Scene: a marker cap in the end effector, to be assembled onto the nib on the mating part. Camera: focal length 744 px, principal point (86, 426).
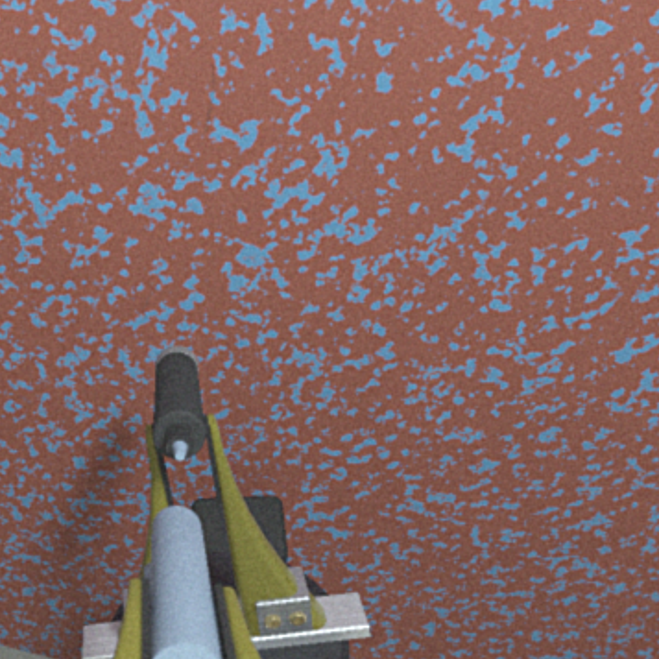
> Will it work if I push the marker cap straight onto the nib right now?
Not yet. Swing the marker cap's tail end 8° farther from the camera, pivoting on its leading end. Shift the marker cap 1 mm right and 7 mm closer to the camera. Then guide it straight on.
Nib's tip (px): (180, 456)
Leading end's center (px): (176, 528)
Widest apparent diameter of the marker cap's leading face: 49 px
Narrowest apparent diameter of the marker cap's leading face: 45 px
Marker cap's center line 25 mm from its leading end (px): (179, 579)
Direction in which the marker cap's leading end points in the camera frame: [0.09, -0.24, 0.97]
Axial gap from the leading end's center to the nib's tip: 23 mm
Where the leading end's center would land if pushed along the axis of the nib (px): (175, 482)
